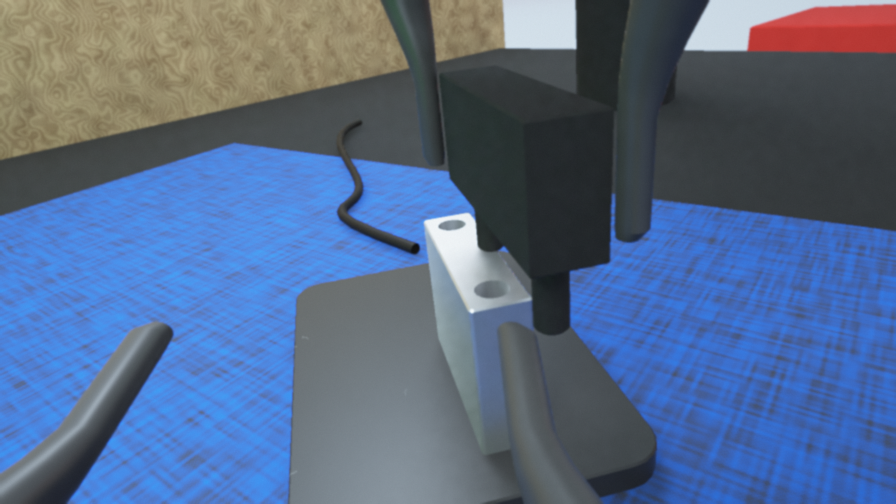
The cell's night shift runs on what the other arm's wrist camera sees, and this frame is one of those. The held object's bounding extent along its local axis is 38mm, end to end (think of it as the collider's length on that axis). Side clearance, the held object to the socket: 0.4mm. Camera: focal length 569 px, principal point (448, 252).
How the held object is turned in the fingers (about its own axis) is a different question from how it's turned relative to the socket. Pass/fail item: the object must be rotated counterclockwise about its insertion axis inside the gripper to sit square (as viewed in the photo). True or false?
True

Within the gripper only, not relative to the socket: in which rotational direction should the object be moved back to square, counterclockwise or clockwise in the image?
Counterclockwise

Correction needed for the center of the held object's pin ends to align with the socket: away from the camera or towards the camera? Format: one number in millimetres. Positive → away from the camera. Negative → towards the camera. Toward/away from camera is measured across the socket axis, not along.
15

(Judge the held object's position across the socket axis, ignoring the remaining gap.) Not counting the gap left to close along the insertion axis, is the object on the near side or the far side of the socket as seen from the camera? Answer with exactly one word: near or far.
near

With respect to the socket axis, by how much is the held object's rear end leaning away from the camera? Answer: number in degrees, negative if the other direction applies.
0
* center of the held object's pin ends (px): (517, 281)
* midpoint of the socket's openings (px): (469, 253)
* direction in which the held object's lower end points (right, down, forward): [0.10, 0.90, 0.43]
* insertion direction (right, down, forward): [0.10, 0.90, 0.43]
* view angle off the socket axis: 64 deg
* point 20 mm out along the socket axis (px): (461, 167)

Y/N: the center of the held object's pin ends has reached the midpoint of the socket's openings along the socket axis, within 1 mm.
yes
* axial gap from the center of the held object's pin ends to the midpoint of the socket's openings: 0 mm
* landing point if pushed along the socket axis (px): (517, 282)
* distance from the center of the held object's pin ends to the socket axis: 18 mm
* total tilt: 0 deg
